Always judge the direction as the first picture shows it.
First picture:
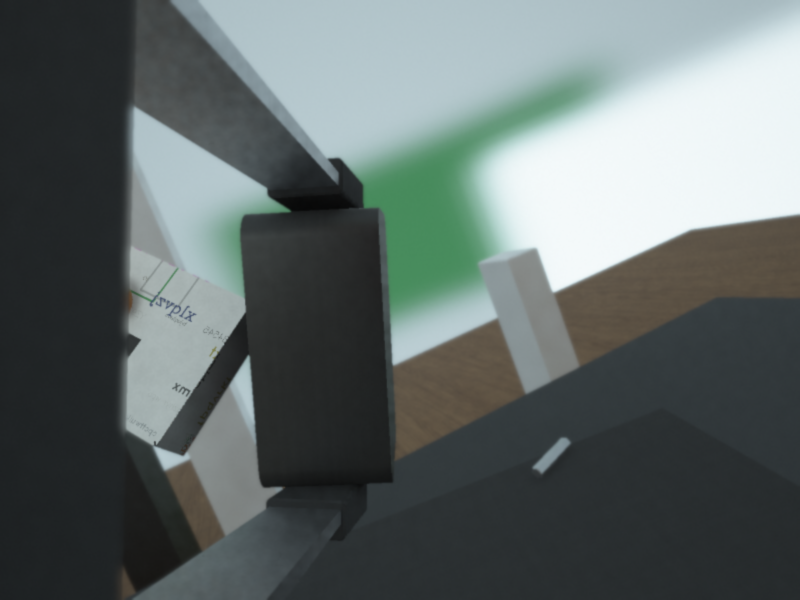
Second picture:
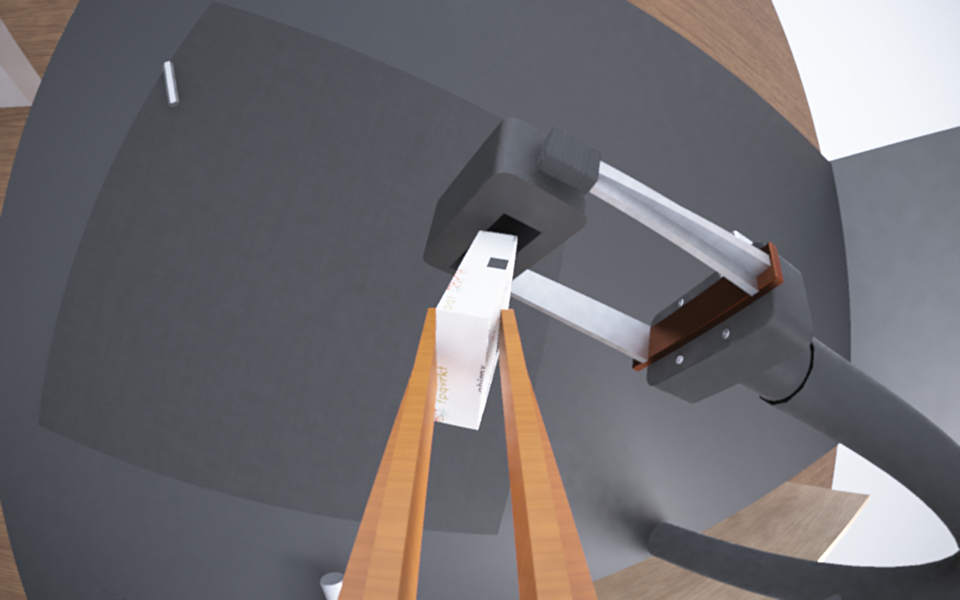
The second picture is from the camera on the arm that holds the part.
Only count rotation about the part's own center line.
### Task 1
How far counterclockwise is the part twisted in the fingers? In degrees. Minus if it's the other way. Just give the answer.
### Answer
3.2
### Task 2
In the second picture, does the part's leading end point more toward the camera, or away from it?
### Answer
away
